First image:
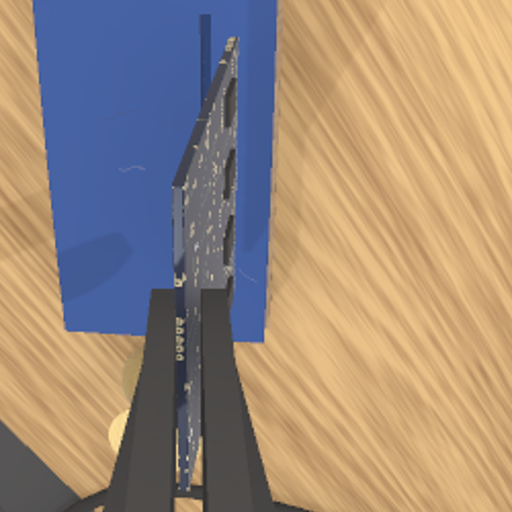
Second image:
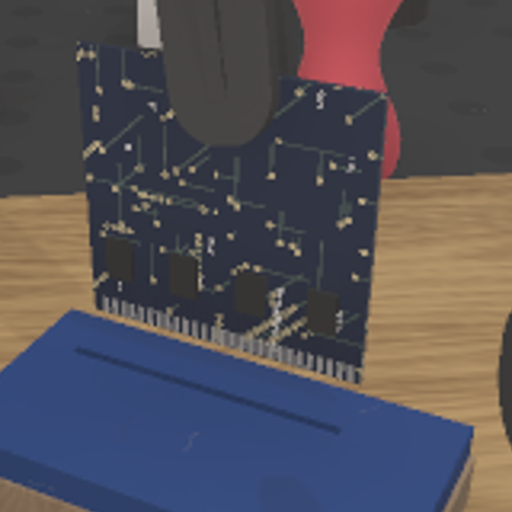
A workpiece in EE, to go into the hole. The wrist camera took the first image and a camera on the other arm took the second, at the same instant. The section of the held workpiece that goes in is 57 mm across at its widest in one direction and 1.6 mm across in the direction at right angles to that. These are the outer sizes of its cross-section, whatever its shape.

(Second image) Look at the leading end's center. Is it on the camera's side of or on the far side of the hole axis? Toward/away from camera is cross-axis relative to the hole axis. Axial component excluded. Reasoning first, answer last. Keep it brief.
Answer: The second image: leading end at (221, 343), hole at (200, 388)
The first image: leading end at (232, 172), hole at (205, 148)
Let g be the gap along the axis, d the offset away from the second image's camera, and s the offset to the right in the second image
s ≈ 3.8 mm
In the second image it looks 8.9 mm out along the axis: 0.81 g + 0.59 d - 0.01 s = 8.9
In the first image it looks 3.7 mm out along the axis: 0.45 g - 0.52 d + 0.73 s = 3.7
Solving: g = 7.6 mm, d = 4.8 mm
Final answer: far side
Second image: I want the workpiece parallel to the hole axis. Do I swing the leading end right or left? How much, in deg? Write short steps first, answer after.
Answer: Leading end at (221, 343)
30 mm back along its center line: (222, 210)
If it were straight, that would be at (227, 206)
The difference has a component of 4.3 px left
At about 5.51 px/mm, that's 4.3 / 5.51 = 0.8 mm
Its back end leans asin(0.8 / 30) = 2° that way, so its leading end points right
Final answer: left, 2 degrees
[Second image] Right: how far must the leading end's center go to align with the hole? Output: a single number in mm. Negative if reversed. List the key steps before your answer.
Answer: Leading end at (221, 343), hole at (200, 388)
Gap along the axis ≈ 7.5 mm
Pushed straight in, it lands at (220, 374)
Its miss has a component of 19.4 px right
Scale that way ≈ 5.07 px/mm
Offset = 19.4 / 5.07 = 3.8 mm
Final answer: -3.8
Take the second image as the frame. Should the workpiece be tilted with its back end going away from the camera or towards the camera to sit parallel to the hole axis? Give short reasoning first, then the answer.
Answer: Leading end at (221, 343)
30 mm back along its center line: (222, 210)
If it were straight, that would be at (227, 206)
The difference has a component of 3.9 px towards the camera
At about 2.5 px/mm, that's 3.9 / 2.5 = 1.6 mm
Its back end leans asin(1.6 / 30) = 3° that way, so its leading end points away from the camera
Final answer: away
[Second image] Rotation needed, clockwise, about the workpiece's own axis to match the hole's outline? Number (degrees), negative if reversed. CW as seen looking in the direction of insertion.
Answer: 0
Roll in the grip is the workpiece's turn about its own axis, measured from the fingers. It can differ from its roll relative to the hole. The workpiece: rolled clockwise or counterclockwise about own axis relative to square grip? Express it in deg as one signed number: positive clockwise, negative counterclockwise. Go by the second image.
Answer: -1
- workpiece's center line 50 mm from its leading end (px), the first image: (190, 326)
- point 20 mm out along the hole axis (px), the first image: (195, 196)
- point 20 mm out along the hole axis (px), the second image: (203, 301)
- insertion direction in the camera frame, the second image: [0.01, 0.86, 0.51]
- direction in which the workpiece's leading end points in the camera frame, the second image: [0.04, 0.83, 0.56]
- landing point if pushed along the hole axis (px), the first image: (234, 155)
